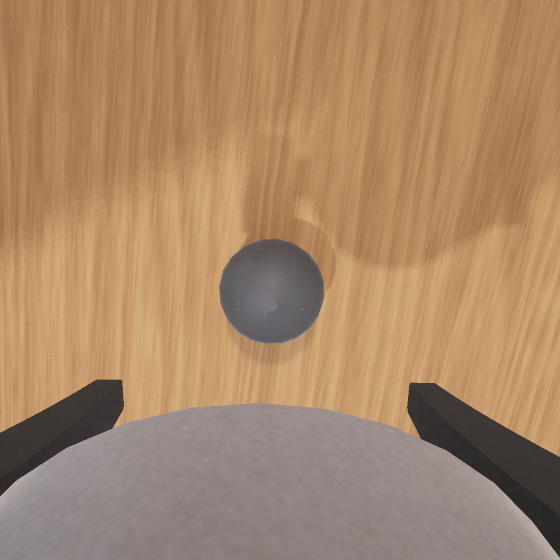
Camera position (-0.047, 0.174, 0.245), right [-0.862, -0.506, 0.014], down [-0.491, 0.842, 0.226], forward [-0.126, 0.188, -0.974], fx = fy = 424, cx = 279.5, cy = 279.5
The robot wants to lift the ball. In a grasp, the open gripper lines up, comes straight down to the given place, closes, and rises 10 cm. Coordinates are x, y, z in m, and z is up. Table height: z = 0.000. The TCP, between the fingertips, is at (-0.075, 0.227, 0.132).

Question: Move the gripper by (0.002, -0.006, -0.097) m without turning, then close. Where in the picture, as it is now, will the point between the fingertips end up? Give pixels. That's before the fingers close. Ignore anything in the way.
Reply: (271, 290)

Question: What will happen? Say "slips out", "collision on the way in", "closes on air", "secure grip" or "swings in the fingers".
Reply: secure grip
